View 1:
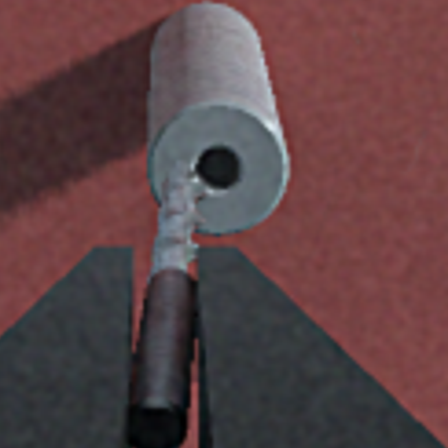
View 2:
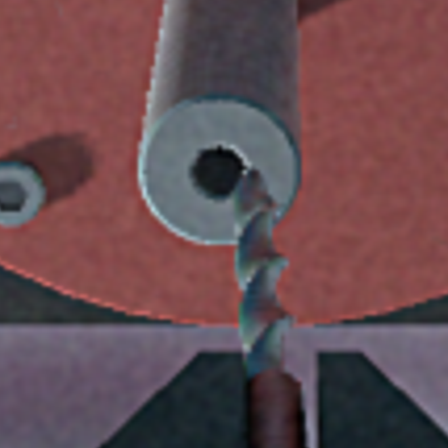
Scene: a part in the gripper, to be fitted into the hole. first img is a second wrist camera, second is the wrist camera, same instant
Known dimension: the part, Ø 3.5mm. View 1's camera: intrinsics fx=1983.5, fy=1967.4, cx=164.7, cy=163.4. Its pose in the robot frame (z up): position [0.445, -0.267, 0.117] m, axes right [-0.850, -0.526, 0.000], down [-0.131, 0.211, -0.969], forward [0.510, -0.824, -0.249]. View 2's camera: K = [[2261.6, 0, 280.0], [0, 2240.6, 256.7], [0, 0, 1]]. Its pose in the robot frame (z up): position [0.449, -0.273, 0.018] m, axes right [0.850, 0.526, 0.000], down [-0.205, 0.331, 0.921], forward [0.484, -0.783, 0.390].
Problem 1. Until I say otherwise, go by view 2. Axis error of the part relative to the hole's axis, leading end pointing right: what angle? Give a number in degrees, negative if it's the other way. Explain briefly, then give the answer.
Leading end at (255, 189)
30 mm back along its center line: (271, 384)
If it were straight, that would be at (250, 374)
The difference has a component of 21.2 px right
At about 17.22 px/mm, that's 21.2 / 17.22 = 1.2 mm
Its rear end leans asin(1.2 / 30) = 2° that way, so its leading end points left
=> -2

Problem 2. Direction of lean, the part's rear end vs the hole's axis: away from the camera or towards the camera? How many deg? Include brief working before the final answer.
Leading end at (255, 189)
30 mm back along its center line: (271, 384)
If it were straight, that would be at (250, 374)
The difference has a component of 8.6 px away from the camera
At about 15.36 px/mm, that's 8.6 / 15.36 = 0.6 mm
Its rear end leans asin(0.6 / 30) = 1° that way, so its leading end points towards the camera
=> Away, 1°

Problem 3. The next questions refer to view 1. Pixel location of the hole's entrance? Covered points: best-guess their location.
(217, 169)

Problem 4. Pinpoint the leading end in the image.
(186, 180)

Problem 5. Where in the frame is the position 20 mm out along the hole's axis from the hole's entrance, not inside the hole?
(224, 238)

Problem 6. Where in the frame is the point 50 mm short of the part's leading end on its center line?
(160, 387)

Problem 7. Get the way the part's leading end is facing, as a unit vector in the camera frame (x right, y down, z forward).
[0.04, -0.23, 0.97]

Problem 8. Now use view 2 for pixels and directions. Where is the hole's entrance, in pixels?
(219, 172)

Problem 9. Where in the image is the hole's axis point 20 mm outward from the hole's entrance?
(211, 283)

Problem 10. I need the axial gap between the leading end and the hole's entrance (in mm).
3.4 mm

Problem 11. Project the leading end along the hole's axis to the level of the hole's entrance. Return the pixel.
(256, 172)

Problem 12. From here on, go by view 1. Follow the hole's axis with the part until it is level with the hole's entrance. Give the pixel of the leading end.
(186, 169)

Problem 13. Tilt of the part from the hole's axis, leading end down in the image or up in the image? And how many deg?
Down, 1°

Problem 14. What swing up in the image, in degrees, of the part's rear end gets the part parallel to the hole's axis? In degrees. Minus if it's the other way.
-1
